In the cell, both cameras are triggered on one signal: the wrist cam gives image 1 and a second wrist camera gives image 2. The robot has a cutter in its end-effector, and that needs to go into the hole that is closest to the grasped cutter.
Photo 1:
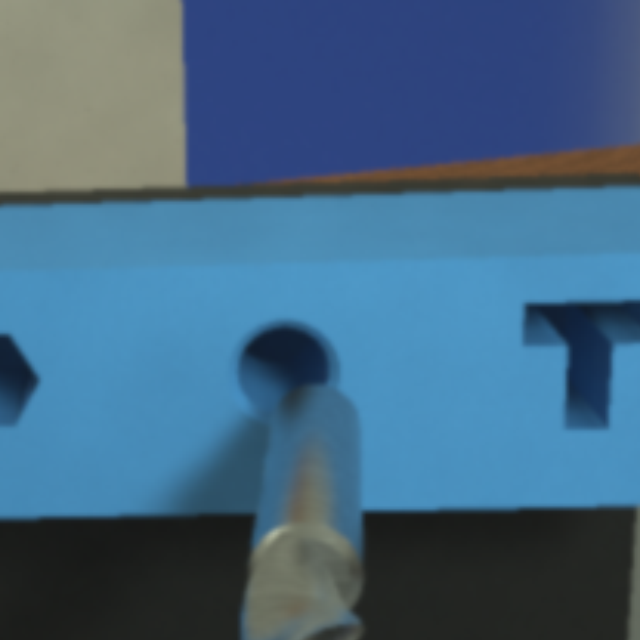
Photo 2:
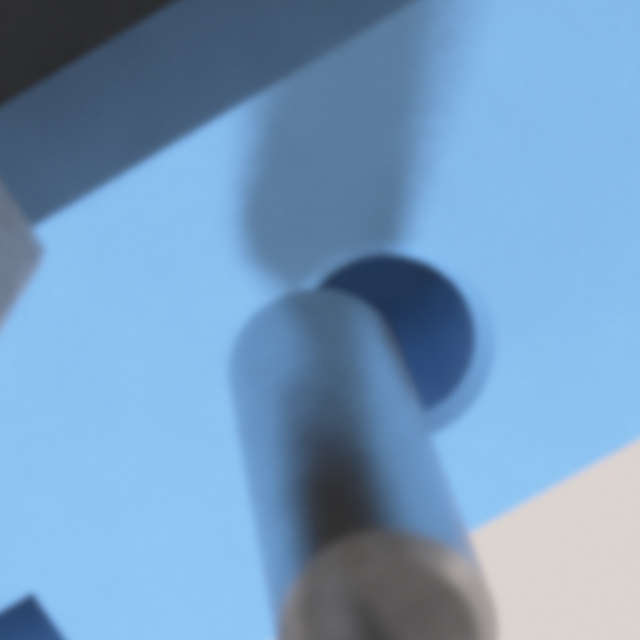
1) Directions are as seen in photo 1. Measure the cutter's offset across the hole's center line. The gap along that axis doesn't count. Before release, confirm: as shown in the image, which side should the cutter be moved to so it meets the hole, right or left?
Left

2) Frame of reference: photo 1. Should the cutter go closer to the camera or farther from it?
Closer

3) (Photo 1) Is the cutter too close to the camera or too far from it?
Too far

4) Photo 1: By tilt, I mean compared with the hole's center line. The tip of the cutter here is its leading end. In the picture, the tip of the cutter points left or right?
right
